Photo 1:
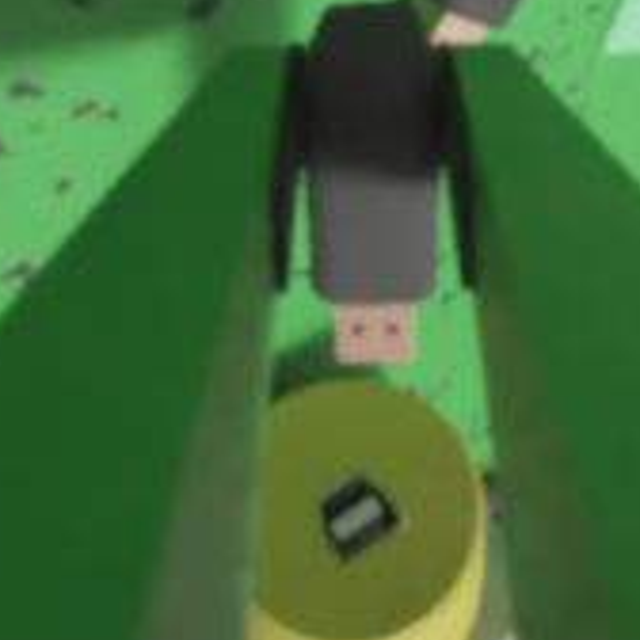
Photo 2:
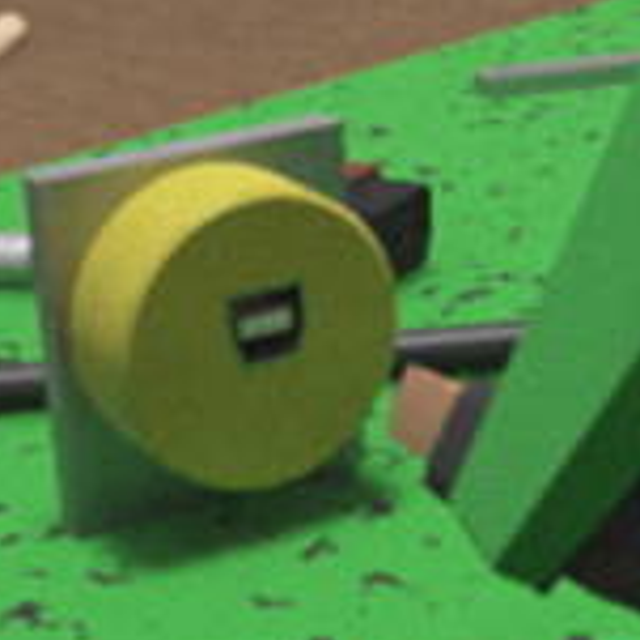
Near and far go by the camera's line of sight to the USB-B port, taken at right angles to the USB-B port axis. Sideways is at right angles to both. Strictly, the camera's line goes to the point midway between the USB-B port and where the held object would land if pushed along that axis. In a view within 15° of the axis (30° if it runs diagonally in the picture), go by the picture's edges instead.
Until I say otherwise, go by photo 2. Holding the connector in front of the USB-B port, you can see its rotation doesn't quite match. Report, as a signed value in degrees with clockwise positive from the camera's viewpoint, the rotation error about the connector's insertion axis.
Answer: +33 degrees
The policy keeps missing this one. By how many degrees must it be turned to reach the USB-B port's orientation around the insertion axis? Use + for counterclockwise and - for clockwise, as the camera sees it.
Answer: 33°
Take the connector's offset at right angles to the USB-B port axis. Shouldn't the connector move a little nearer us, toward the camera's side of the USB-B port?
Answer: No
